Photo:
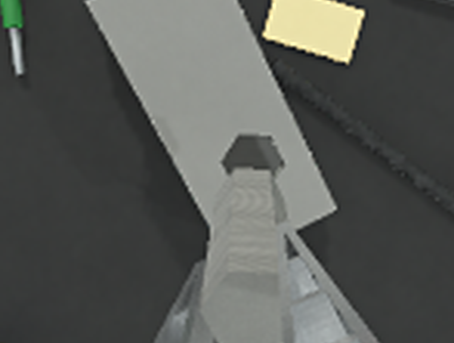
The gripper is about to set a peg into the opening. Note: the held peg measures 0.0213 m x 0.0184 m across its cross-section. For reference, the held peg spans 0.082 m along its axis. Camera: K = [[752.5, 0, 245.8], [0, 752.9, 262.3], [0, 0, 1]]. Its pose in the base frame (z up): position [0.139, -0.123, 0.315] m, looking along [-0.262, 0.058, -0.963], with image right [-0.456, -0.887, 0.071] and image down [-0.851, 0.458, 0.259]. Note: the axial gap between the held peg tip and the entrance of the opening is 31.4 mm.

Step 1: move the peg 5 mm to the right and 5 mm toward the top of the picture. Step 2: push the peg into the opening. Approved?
No. Swing the peg's tail end 6° to the right and 3° toward the top of the picture, pivoting on its leading end. Then make that move, and guide it straight in.
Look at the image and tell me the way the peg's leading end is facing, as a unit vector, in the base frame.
[0.07, -0.11, -0.99]
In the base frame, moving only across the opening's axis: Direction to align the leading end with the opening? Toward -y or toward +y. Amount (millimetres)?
6 mm -y
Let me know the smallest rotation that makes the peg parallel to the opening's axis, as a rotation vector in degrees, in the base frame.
[7, 0, 0]
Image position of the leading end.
(249, 198)
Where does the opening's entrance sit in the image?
(253, 163)
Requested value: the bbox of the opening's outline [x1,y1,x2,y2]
[222, 134, 283, 191]
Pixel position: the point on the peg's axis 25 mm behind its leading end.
(250, 224)
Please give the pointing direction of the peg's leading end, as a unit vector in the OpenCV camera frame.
[0.00, -0.37, 0.93]
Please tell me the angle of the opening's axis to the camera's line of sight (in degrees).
13
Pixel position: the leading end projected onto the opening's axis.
(264, 183)
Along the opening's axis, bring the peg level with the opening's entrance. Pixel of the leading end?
(240, 176)
